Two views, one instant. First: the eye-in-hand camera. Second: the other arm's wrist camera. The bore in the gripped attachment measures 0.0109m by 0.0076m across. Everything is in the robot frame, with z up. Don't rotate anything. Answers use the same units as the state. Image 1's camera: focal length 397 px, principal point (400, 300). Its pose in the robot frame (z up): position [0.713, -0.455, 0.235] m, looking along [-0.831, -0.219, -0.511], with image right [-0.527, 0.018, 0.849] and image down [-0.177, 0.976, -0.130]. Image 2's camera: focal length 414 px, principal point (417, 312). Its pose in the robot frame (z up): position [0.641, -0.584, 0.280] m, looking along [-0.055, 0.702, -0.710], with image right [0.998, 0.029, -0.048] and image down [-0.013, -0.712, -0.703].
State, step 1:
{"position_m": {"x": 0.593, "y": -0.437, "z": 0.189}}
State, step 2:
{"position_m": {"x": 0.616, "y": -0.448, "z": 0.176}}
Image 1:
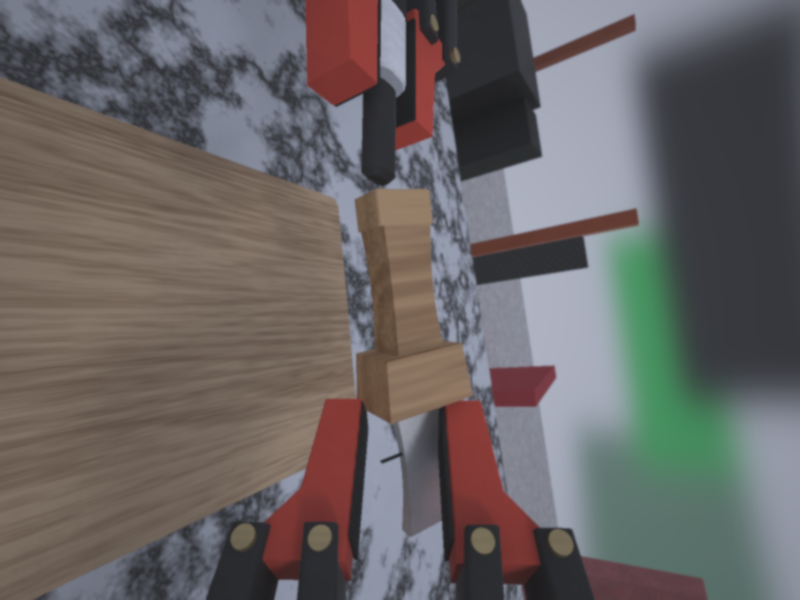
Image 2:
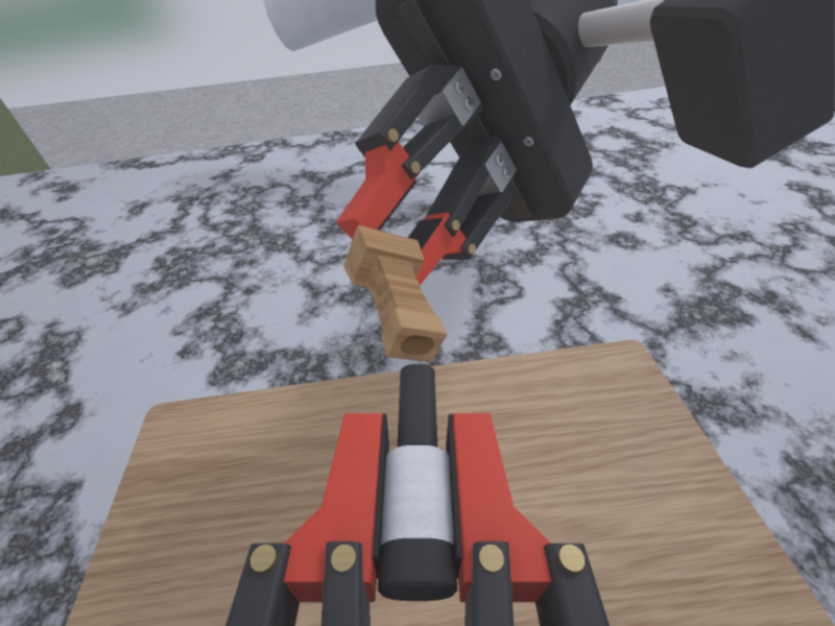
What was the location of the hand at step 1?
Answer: {"x": 0.593, "y": -0.437, "z": 0.189}
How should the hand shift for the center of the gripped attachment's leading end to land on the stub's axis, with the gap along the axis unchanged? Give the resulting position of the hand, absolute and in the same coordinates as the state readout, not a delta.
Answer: {"x": 0.616, "y": -0.448, "z": 0.172}
